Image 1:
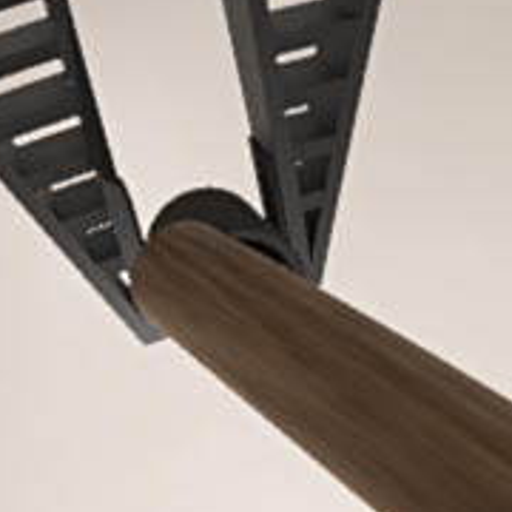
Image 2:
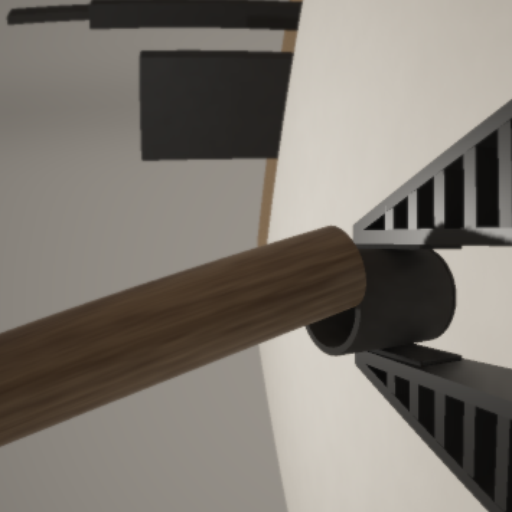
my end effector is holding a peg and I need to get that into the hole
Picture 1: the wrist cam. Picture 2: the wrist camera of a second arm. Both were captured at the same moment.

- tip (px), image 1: (181, 274)
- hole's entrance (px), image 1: (240, 295)
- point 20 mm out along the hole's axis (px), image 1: (272, 340)
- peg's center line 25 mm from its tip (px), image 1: (255, 325)
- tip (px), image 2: (339, 266)
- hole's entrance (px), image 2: (328, 303)
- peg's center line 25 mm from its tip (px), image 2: (236, 302)
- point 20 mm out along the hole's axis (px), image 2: (251, 311)
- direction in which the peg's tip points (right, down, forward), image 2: [0.76, -0.31, 0.57]
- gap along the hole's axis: 3 mm
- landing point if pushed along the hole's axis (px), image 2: (349, 266)
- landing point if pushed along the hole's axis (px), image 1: (178, 269)
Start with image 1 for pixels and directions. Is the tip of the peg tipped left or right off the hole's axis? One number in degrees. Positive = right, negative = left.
-14
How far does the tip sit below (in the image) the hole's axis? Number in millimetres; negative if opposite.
-6
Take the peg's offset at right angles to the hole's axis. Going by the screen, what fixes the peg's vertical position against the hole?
Bring it lower
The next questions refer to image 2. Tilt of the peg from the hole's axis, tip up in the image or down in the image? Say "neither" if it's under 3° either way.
up
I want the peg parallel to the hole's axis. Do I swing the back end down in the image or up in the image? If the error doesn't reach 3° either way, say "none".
up
